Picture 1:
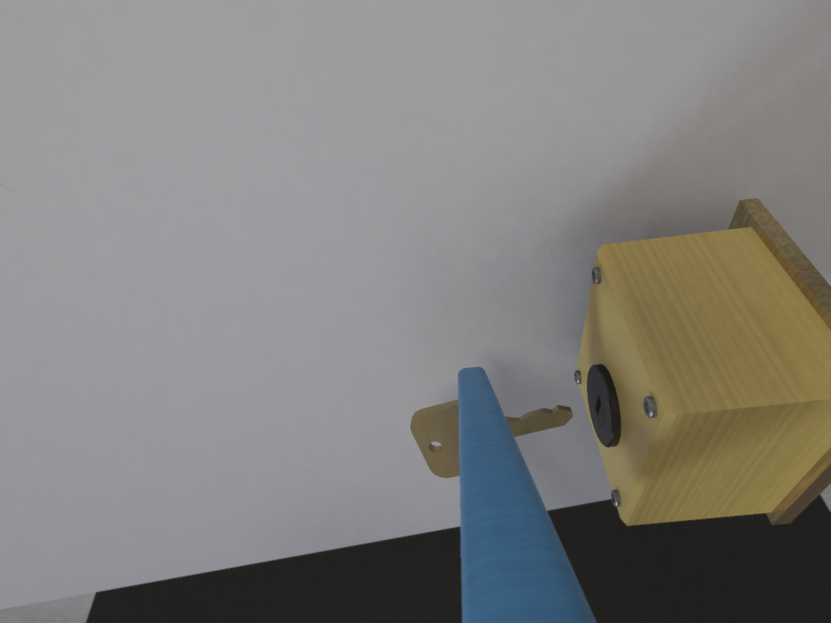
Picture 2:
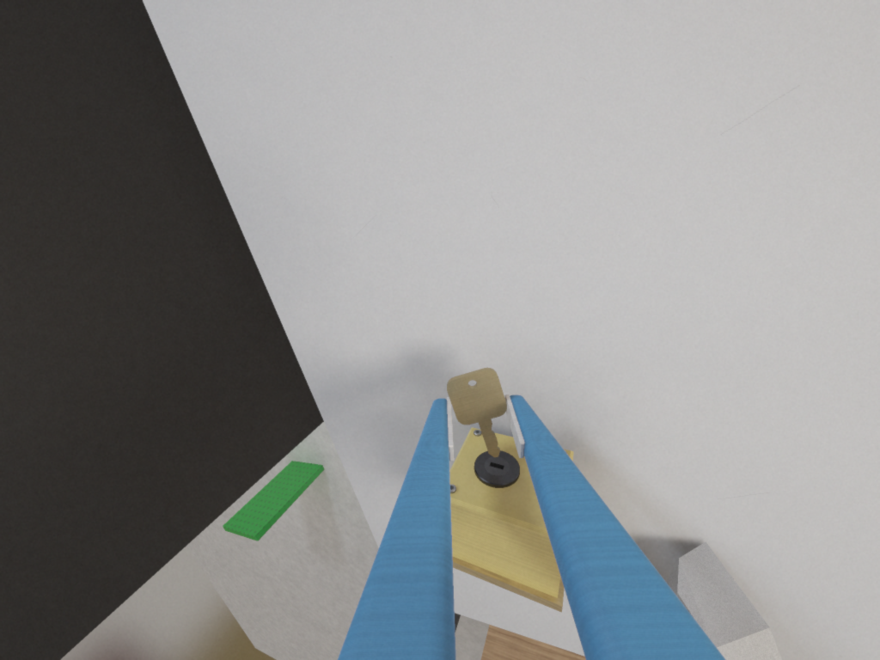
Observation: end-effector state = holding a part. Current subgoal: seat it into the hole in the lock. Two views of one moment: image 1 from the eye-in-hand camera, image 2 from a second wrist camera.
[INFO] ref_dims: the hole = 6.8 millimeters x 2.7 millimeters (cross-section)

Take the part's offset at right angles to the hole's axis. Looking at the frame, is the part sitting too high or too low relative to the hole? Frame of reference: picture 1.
Too low

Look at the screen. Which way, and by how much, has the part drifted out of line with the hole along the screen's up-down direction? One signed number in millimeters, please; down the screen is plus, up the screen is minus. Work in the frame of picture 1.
+0.9 mm

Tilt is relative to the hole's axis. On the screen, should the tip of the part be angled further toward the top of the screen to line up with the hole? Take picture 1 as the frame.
No

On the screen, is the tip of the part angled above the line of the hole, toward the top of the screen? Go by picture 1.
Yes

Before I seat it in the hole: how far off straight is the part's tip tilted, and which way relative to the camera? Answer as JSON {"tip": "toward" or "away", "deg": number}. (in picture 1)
{"tip": "toward", "deg": 16}

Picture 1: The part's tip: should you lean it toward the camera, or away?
away
